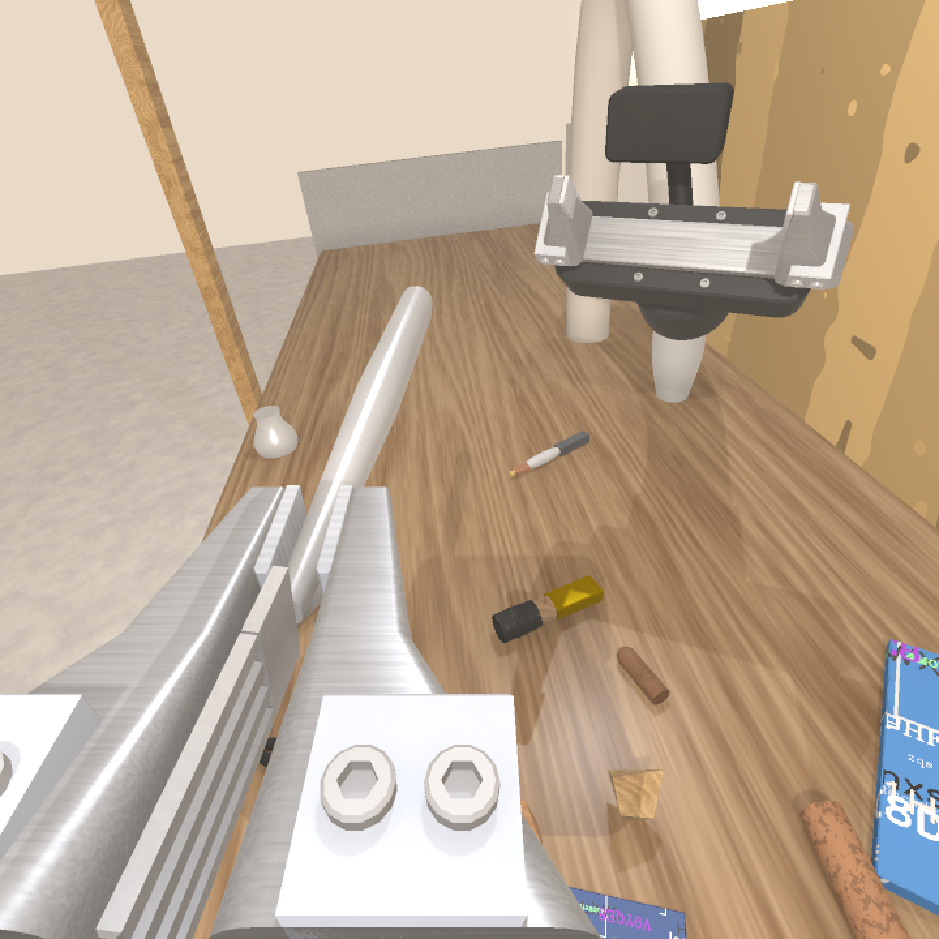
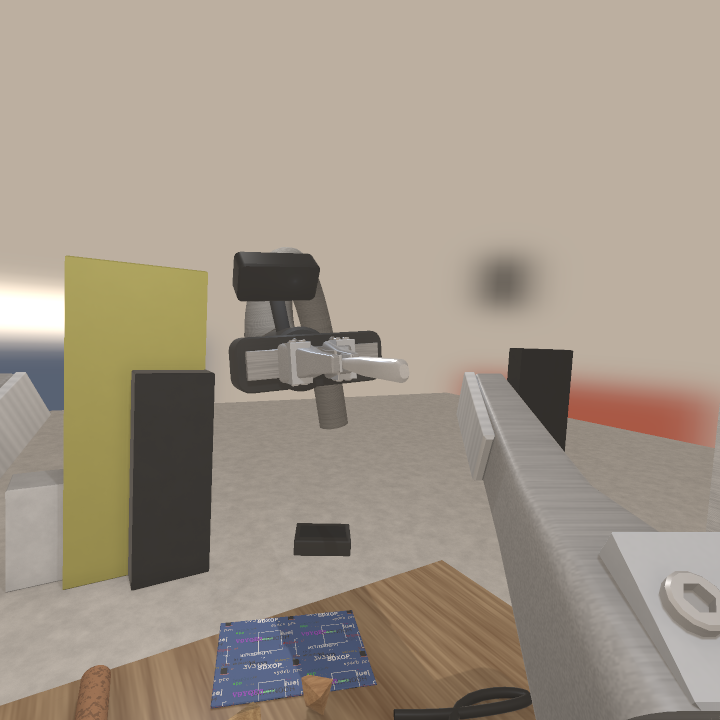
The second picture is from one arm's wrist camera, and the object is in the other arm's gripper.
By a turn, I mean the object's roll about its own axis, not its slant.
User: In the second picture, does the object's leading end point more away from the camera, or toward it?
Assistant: Toward

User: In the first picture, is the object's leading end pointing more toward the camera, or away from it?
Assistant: Away
